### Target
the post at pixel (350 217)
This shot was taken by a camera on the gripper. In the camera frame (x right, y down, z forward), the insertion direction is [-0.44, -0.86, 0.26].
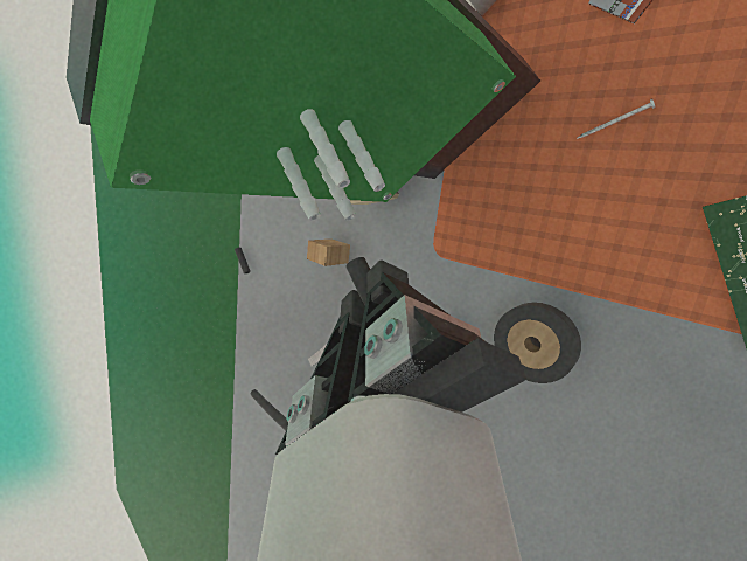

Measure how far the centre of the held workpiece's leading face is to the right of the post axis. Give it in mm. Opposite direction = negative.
-5.7
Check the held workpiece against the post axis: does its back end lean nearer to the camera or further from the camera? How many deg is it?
0 degrees
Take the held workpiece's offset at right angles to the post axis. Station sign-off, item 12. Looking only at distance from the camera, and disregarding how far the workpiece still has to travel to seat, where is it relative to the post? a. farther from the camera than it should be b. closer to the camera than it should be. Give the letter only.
a
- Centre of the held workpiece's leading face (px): [355, 262]
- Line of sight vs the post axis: 66 degrees
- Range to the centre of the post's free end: 11.6 cm
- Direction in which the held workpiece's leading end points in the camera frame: [-0.44, -0.86, 0.26]
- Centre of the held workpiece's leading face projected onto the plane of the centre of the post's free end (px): [345, 243]
